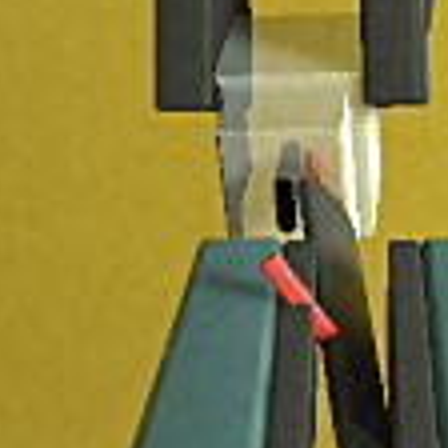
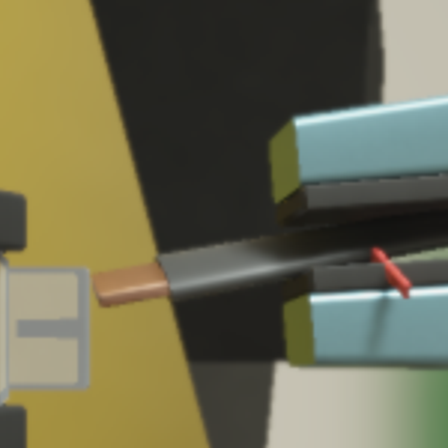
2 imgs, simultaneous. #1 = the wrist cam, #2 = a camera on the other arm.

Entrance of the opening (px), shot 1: (285, 205)
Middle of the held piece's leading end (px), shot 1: (320, 172)
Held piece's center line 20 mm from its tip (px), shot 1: (342, 307)
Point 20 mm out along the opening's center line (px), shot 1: (255, 345)
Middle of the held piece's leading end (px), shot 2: (95, 291)
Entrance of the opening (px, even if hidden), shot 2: (83, 328)
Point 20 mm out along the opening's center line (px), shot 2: (277, 328)
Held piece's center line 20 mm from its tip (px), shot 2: (292, 255)
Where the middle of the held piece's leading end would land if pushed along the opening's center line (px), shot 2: (86, 291)
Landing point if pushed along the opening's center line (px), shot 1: (320, 167)

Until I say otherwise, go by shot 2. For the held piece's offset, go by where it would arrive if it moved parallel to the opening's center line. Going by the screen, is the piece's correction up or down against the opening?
The correction is down on the screen.

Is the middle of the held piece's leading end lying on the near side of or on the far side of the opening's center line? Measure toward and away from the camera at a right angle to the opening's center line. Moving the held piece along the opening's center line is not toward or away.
Near side

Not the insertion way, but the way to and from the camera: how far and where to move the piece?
4.1 mm farther from the camera

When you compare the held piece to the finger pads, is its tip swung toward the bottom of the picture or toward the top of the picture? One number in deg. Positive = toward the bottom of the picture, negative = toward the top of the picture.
6.5

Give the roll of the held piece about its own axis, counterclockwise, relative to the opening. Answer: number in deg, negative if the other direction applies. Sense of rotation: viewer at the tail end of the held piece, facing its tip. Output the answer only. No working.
26.8

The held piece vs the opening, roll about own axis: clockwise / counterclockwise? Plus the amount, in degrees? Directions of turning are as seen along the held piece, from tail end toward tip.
Counterclockwise, 26.8°

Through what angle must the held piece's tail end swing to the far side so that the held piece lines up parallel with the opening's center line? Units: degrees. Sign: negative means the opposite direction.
-0.7

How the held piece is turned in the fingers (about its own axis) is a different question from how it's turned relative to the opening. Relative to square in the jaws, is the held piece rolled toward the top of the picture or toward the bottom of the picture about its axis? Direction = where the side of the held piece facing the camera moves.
Down

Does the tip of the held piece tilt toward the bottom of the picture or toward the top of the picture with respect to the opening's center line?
Down

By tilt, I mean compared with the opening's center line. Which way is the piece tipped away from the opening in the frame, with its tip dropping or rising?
dropping
